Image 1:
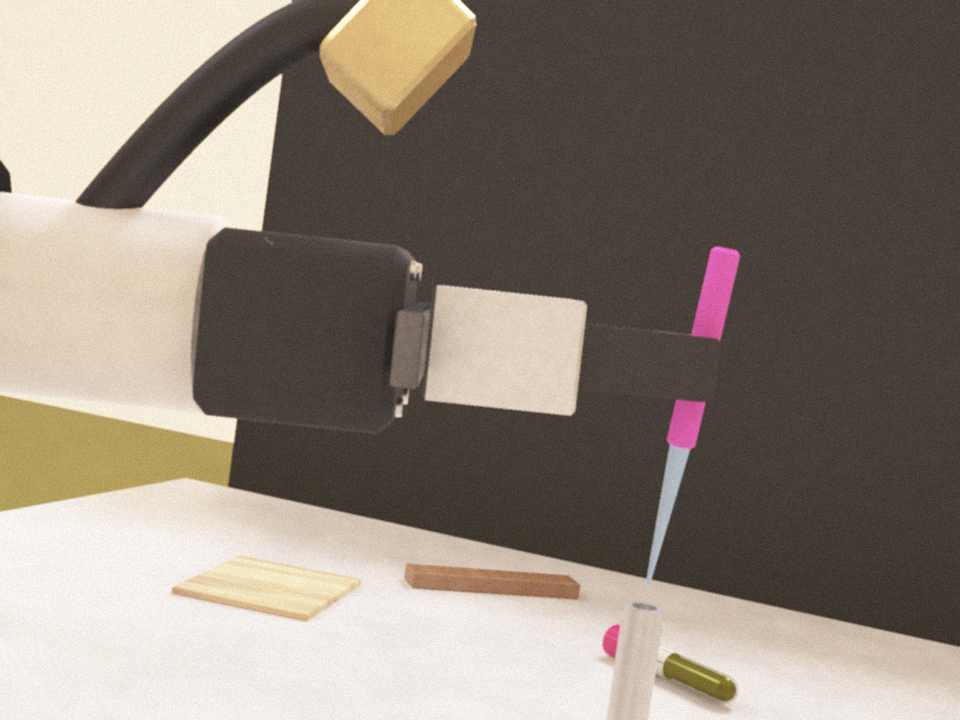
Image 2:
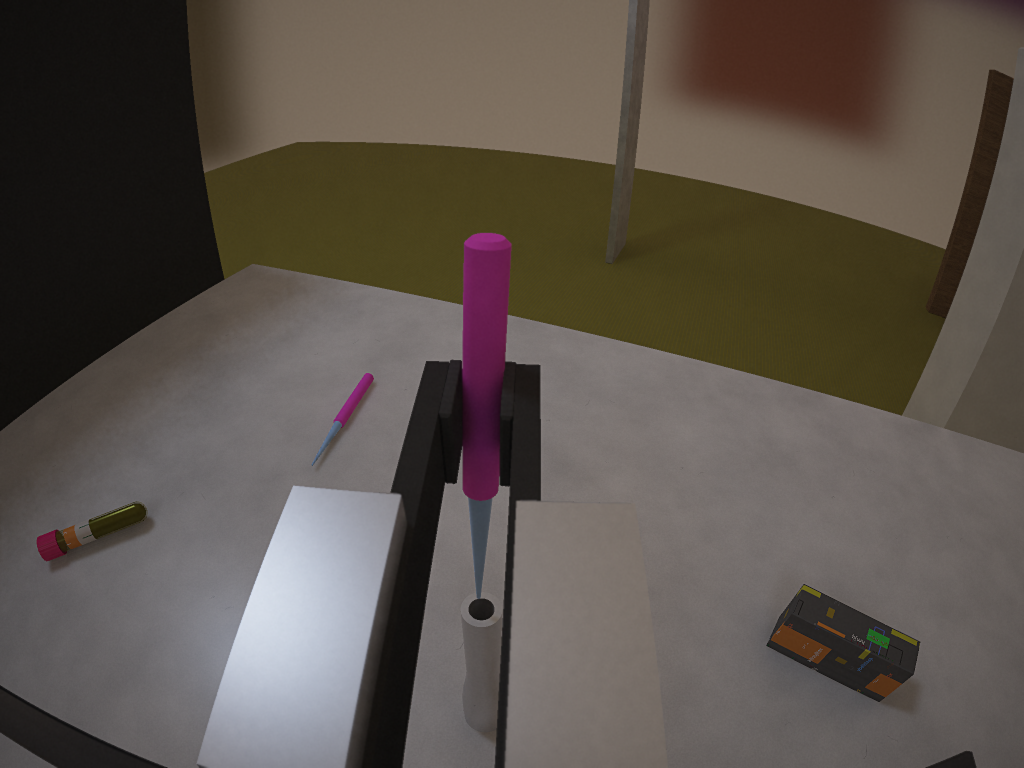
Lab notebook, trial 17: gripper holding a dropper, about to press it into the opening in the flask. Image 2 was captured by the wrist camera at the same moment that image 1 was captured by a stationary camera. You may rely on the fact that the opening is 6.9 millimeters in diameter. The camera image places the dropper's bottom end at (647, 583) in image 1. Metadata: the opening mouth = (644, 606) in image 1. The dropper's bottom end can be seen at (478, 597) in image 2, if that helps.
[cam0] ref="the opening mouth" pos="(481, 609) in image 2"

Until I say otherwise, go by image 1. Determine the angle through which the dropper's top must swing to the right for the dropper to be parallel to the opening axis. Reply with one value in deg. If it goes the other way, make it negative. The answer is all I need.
-4
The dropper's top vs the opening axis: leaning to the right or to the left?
Right
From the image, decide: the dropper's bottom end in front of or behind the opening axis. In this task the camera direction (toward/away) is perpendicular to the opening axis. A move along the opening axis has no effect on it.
Behind
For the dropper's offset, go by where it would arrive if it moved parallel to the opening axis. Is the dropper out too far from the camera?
Yes
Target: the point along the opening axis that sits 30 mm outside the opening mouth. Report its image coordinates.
(661, 496)
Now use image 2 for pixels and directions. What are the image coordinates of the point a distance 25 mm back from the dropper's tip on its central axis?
(479, 532)
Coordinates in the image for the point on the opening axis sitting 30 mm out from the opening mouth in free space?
(479, 542)
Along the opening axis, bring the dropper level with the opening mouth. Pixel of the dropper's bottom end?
(479, 609)
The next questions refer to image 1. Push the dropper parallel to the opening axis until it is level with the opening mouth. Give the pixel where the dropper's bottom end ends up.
(644, 606)
